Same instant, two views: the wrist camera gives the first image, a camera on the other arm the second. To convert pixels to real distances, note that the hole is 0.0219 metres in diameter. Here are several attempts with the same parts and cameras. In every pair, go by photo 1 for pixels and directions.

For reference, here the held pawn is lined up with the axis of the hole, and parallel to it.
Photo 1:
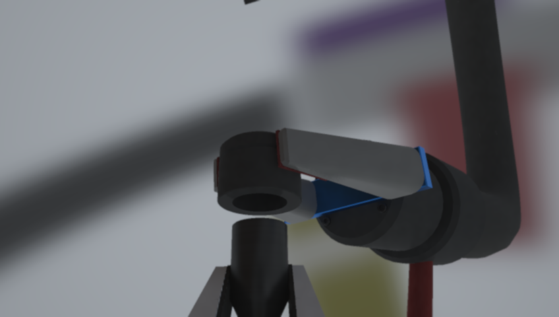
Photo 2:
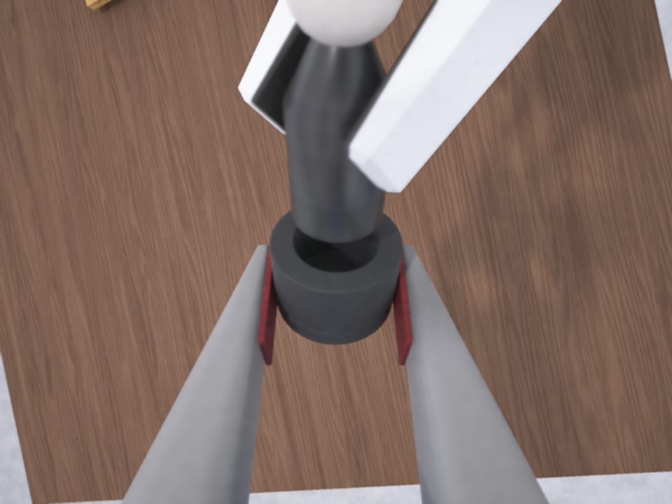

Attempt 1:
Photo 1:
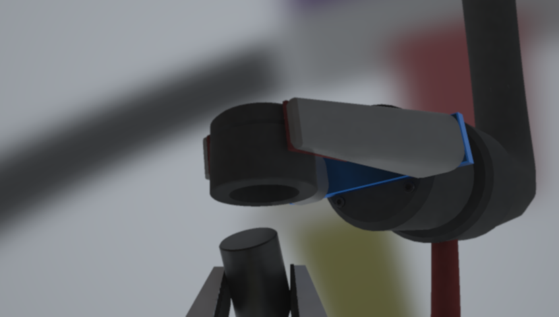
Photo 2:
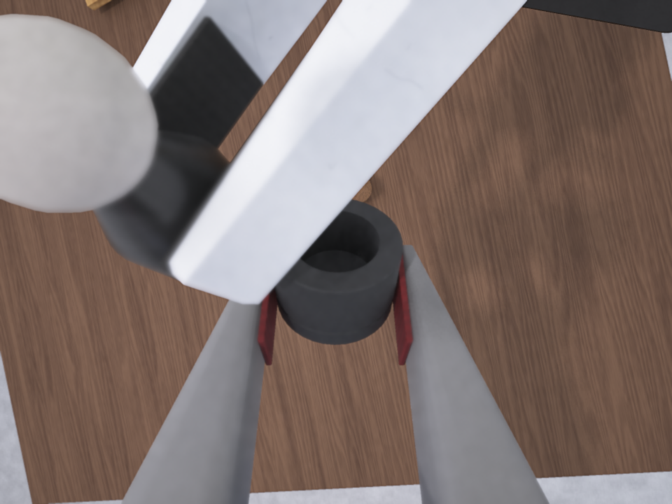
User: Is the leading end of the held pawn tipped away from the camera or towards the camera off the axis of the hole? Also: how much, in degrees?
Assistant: Towards, 27°

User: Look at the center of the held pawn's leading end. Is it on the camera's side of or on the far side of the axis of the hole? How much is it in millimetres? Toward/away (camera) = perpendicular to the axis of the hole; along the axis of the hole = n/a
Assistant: Far side, 23.9 mm

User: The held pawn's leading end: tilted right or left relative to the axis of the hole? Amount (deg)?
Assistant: Left, 10°

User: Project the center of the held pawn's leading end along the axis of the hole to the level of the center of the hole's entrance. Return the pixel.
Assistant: [247, 211]

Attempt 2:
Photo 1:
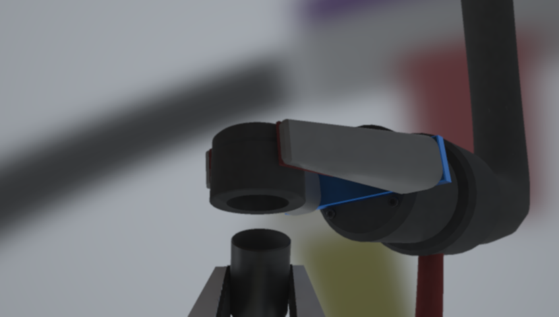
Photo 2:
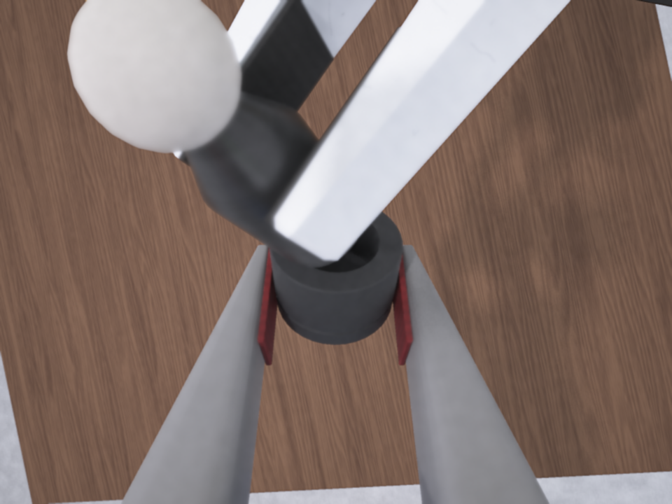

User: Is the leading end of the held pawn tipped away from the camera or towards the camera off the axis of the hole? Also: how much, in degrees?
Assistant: Towards, 32°

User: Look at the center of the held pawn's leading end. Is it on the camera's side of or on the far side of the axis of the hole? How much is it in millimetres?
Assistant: Far side, 6.9 mm

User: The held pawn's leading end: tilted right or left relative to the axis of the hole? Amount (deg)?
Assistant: Right, 2°

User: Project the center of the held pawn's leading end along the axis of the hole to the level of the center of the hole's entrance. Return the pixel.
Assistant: [261, 208]

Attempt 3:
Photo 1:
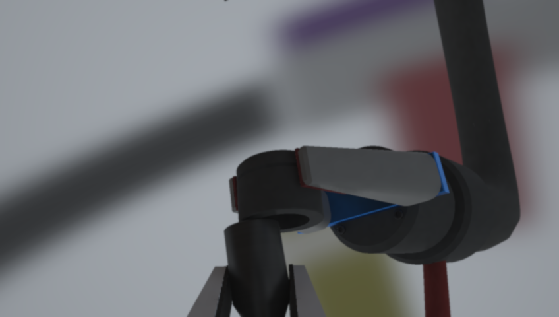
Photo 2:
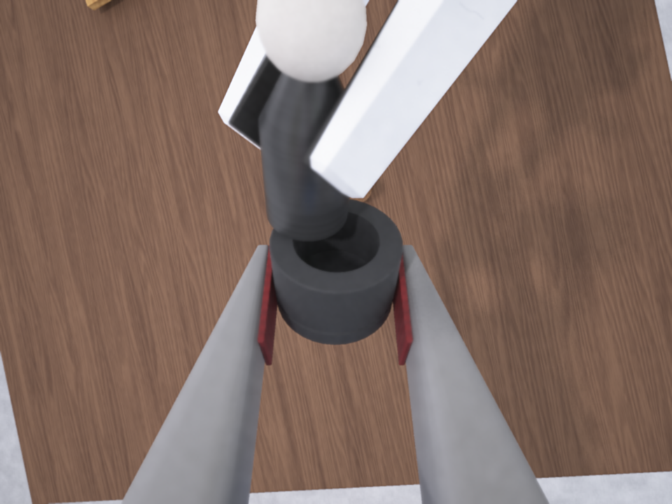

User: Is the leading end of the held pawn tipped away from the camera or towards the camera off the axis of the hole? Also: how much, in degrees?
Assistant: Towards, 1°

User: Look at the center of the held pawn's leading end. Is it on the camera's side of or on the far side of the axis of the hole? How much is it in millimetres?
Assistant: Camera's side, 1.3 mm

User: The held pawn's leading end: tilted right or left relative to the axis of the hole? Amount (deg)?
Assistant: Left, 5°

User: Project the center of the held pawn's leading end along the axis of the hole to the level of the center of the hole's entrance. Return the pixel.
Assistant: [251, 223]
